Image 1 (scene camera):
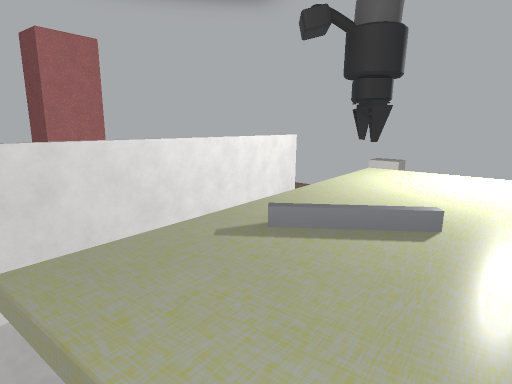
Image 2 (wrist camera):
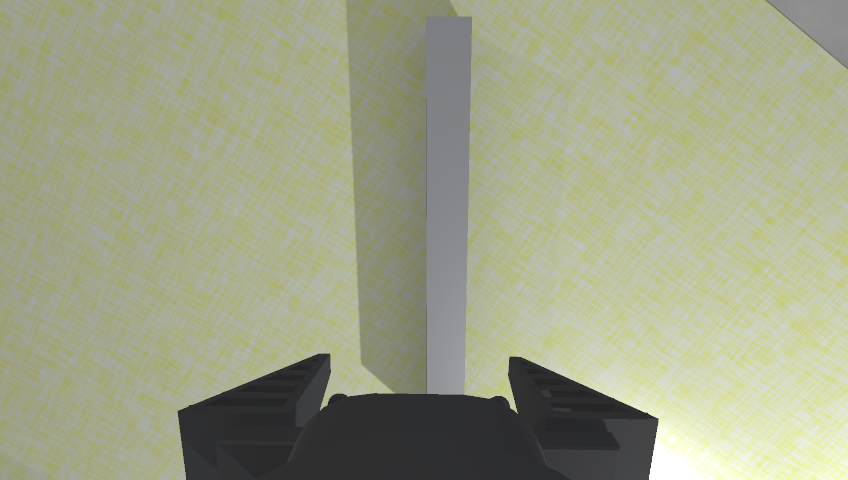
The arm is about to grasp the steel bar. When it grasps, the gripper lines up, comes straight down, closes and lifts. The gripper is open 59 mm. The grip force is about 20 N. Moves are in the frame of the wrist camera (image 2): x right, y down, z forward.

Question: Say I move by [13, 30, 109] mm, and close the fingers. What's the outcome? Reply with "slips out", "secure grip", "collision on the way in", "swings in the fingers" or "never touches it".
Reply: swings in the fingers

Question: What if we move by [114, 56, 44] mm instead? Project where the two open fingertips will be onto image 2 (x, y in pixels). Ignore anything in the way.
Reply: [616, 462] and [752, 464]

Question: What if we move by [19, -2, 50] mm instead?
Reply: [396, 326] and [528, 328]

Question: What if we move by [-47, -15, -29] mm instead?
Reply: [129, 335] and [353, 339]

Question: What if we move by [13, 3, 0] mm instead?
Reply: [371, 371] and [549, 374]

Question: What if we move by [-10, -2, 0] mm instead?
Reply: [301, 357] and [479, 360]

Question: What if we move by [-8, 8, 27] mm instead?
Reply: [323, 363] and [473, 366]

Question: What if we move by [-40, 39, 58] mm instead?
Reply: [272, 410] and [399, 412]
